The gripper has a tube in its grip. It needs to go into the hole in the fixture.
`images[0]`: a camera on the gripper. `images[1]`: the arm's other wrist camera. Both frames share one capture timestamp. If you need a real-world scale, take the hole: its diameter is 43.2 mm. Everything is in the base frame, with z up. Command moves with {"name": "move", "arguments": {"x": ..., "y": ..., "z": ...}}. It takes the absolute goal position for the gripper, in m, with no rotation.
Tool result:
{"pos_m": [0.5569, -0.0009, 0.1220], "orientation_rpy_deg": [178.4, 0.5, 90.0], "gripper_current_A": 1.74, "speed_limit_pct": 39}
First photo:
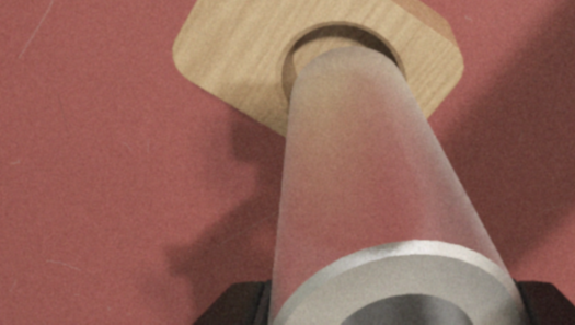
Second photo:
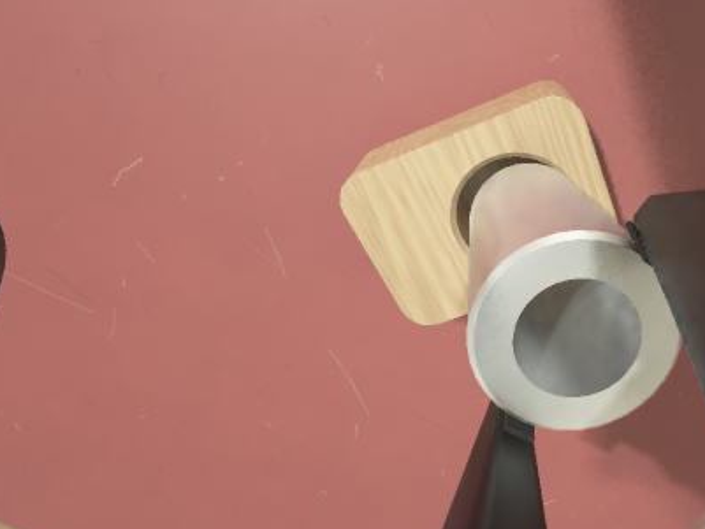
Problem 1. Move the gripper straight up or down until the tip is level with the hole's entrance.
{"name": "move", "arguments": {"x": 0.5569, "y": -0.0009, "z": 0.1108}}
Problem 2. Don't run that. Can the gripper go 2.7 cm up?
{"name": "move", "arguments": {"x": 0.5569, "y": -0.0009, "z": 0.1490}}
